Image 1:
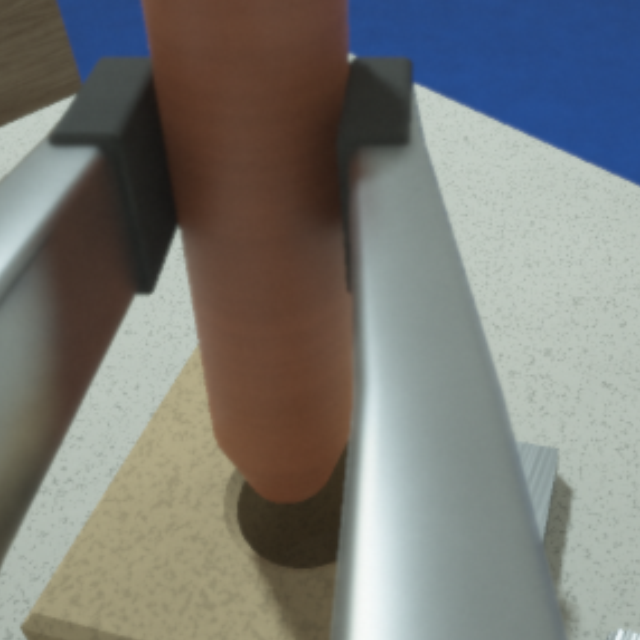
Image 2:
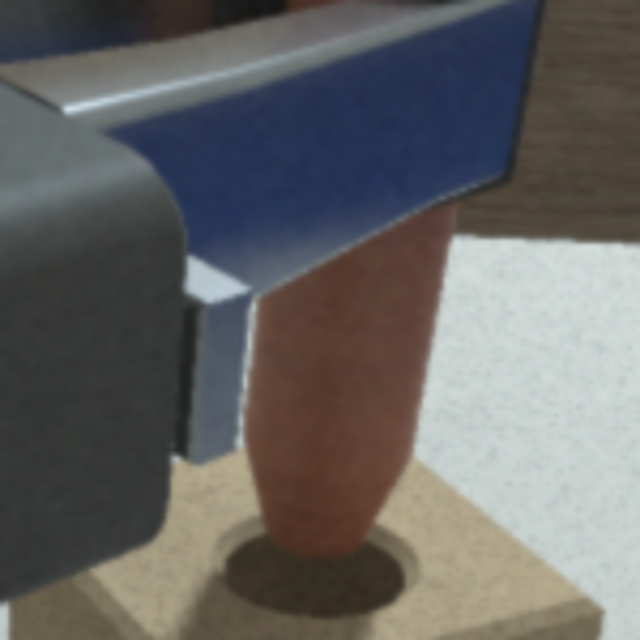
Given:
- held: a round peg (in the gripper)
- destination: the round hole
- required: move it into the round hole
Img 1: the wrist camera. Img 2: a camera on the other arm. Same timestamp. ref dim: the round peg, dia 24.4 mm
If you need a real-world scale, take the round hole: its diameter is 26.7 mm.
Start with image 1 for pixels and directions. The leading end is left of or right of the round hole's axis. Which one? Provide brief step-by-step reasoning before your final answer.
Leading end at (290, 466), round hole at (310, 490)
Gap along the axis ≈ 2.5 mm
Pushed straight in, it lands at (292, 474)
Its miss has a component of 15.0 px left
Scale that way ≈ 5.74 px/mm
Offset = 15.0 / 5.74 = 2.6 mm
So: Left
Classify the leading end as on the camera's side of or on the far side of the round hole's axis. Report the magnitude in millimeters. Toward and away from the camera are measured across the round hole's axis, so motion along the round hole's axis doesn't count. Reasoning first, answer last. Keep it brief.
Image 1: leading end at (290, 466), round hole at (310, 490)
Image 2: leading end at (314, 529), round hole at (315, 561)
Let g be the gap along the axis, d the offset away from image 1's camera, and s the offset to the right in image 1
s ≈ -2.6 mm
In image 1 it looks 4.9 mm out along the axis: 0.58 g + 0.81 d + 0.01 s = 4.9
In image 2 it looks 4.7 mm out along the axis: 0.87 g + 0.45 d - 0.22 s = 4.7
Solving: g = 2.5 mm, d = 4.3 mm
So: 4.3 mm to the far side
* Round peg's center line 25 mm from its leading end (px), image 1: (281, 371)
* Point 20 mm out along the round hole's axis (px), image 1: (296, 417)
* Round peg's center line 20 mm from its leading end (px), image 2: (332, 404)
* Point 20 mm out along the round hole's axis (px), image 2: (325, 433)
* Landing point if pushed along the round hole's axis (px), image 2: (313, 544)
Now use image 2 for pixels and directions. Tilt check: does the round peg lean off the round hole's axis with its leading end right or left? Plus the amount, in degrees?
3° left
